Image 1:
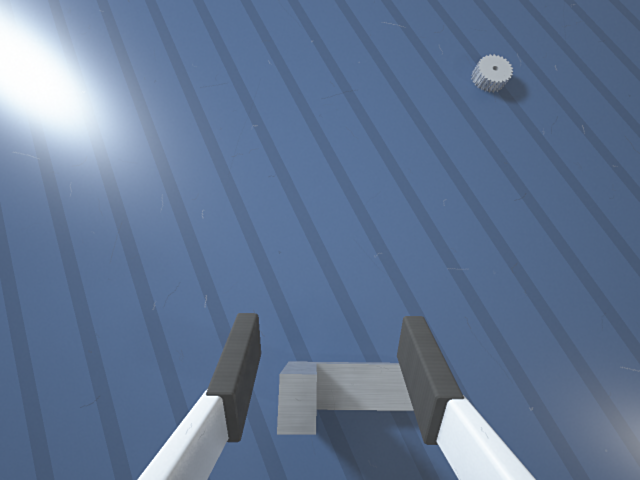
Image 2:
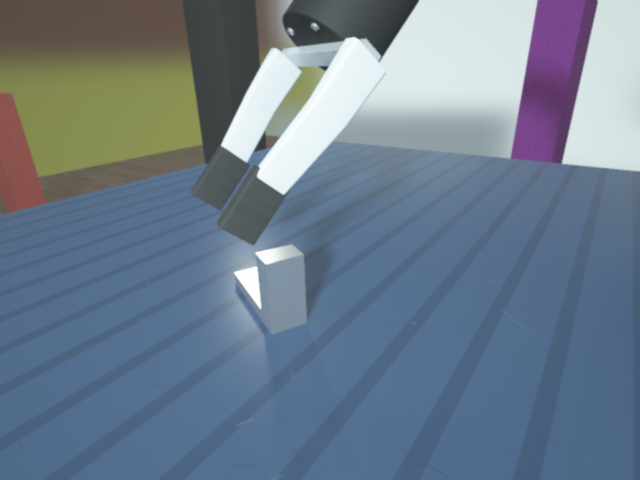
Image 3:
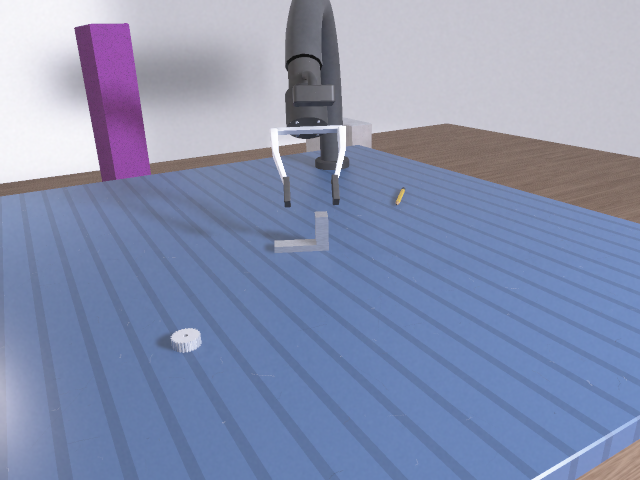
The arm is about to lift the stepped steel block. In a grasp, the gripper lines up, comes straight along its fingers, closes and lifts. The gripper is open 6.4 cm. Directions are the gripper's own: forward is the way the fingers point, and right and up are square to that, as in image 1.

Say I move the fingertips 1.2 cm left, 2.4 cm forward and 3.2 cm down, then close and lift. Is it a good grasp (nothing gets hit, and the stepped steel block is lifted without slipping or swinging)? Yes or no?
Yes
